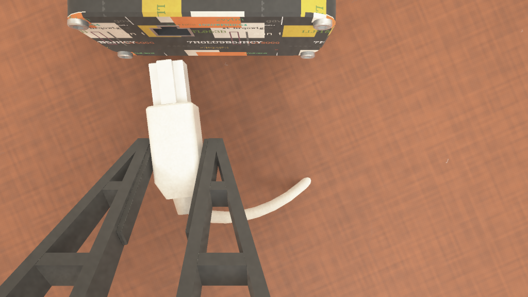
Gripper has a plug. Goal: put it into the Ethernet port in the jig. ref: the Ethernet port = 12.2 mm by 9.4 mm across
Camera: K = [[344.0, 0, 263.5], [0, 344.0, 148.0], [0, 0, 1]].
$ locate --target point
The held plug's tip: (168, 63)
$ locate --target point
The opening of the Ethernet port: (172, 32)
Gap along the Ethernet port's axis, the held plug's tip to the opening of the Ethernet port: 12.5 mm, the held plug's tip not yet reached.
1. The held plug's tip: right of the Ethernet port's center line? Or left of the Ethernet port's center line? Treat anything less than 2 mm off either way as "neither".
neither
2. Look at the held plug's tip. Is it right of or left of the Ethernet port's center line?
Left
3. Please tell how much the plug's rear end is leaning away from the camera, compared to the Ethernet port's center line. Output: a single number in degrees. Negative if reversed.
-2
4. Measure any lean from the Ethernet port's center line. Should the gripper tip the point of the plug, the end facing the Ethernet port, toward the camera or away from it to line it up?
Toward the camera
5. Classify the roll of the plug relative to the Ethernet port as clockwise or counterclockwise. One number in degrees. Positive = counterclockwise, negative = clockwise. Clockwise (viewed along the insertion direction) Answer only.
0
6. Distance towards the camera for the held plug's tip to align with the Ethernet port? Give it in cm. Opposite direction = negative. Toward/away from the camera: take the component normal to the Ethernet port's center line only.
-0.44
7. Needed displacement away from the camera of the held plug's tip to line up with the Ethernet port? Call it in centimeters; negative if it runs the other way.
0.44
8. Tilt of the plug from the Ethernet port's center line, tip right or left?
Left
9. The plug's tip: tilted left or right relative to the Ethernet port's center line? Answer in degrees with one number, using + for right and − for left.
-6
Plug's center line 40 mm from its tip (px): (181, 177)
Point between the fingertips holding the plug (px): (181, 144)
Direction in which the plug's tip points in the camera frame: [-0.12, -0.99, 0.00]
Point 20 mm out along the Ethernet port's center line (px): (172, 87)
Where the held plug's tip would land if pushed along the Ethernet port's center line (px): (168, 27)
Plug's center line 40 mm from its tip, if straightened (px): (168, 178)
